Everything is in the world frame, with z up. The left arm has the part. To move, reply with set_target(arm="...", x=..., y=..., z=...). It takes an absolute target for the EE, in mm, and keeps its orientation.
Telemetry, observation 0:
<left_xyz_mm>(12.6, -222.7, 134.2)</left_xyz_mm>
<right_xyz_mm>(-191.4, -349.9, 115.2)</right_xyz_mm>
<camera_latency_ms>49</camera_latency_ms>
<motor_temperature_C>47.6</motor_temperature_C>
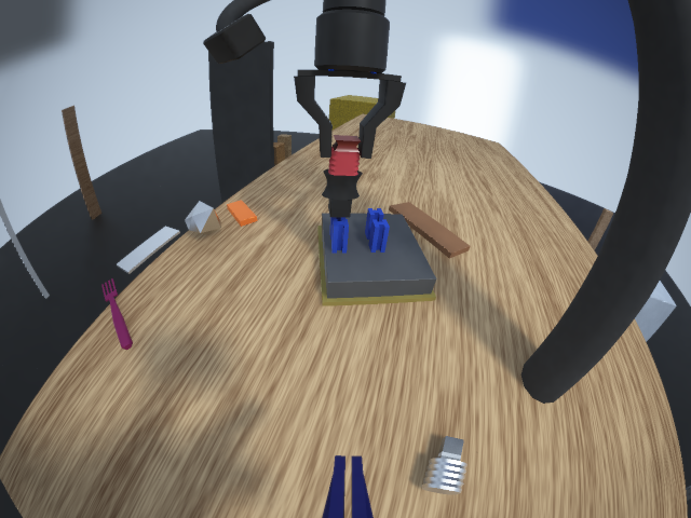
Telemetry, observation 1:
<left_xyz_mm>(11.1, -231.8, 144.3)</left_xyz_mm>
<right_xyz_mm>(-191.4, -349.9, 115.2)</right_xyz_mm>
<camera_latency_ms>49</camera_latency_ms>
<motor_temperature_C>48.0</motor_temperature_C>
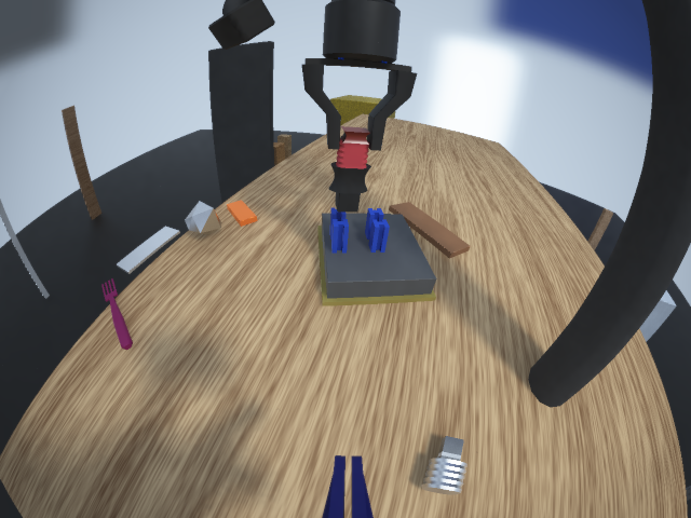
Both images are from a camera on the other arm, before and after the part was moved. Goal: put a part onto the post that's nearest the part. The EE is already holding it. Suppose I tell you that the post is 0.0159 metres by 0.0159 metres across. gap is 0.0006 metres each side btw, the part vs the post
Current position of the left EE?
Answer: (11.1, -231.8, 144.3)
